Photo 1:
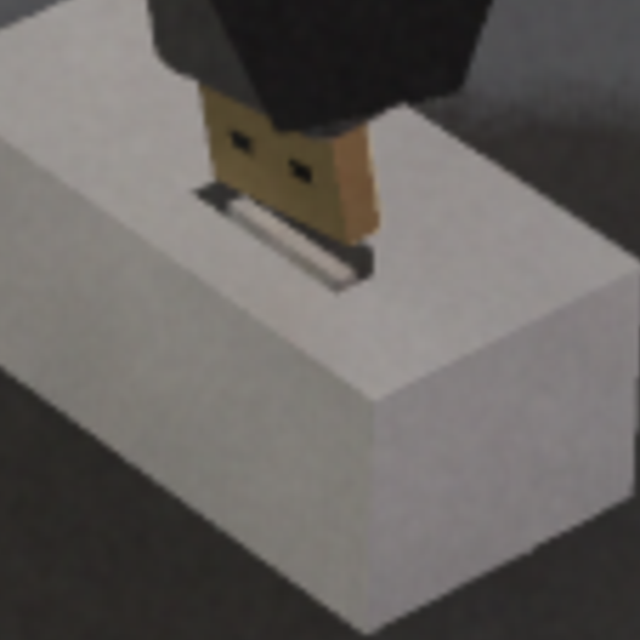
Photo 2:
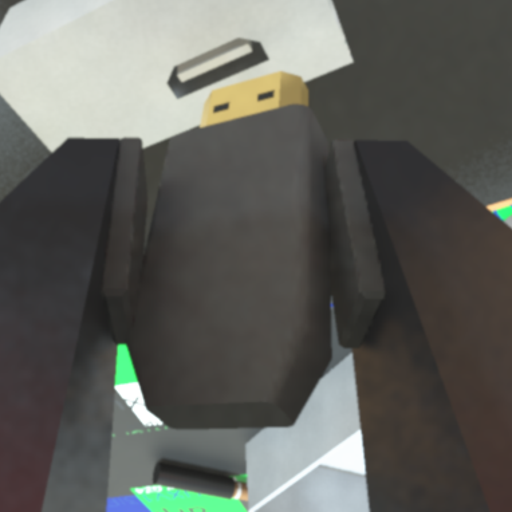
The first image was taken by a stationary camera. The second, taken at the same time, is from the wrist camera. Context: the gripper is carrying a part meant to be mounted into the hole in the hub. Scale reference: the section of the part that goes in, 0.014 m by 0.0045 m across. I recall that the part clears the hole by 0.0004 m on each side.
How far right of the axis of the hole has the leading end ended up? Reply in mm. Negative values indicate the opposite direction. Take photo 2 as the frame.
5.0
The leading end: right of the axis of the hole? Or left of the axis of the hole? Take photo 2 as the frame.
right
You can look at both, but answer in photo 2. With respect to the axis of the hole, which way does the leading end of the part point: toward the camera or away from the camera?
toward
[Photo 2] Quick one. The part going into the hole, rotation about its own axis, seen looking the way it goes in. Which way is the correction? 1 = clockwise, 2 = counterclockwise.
2
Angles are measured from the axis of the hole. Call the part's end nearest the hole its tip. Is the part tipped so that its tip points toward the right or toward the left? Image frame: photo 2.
Its tip points toward the right.
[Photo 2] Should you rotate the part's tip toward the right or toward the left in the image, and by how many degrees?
Toward the left, 7.7°
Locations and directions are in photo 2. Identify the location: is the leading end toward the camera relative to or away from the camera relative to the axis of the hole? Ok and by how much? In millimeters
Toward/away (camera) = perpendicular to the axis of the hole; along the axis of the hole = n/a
away, 0.7 mm
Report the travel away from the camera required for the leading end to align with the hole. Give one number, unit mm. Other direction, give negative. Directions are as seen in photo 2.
-0.7
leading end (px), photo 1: (307, 200)
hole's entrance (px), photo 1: (292, 228)
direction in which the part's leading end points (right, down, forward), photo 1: [0.14, 0.90, 0.42]
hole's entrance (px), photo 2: (214, 66)
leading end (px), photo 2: (252, 91)
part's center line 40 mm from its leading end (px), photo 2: (220, 394)
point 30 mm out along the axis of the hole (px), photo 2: (217, 224)
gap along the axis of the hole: 5.7 mm
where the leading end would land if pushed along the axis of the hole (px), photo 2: (250, 68)
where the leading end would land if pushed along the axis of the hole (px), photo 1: (305, 273)
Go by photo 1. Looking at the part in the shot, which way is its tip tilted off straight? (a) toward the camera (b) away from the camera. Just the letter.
a
